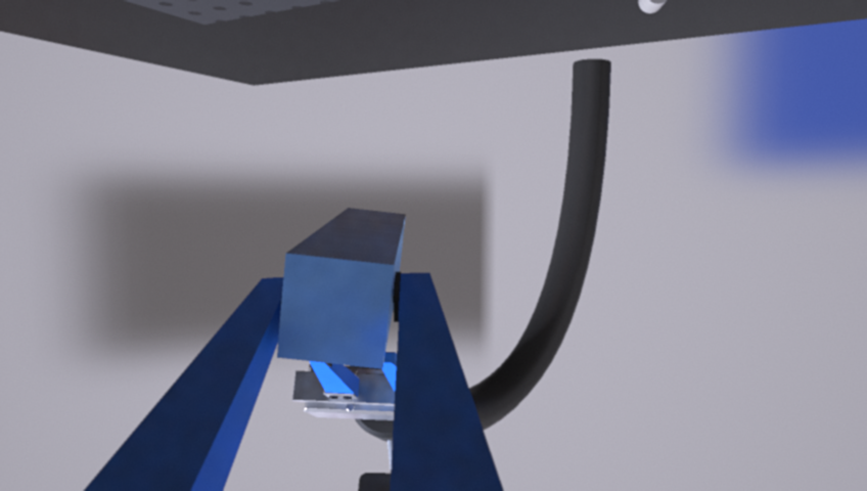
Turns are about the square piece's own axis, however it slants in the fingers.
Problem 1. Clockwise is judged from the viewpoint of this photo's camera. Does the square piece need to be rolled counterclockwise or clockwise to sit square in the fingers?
counterclockwise

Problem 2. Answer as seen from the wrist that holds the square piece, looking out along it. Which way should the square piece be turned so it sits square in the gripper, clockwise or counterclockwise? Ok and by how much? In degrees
counterclockwise, 8°
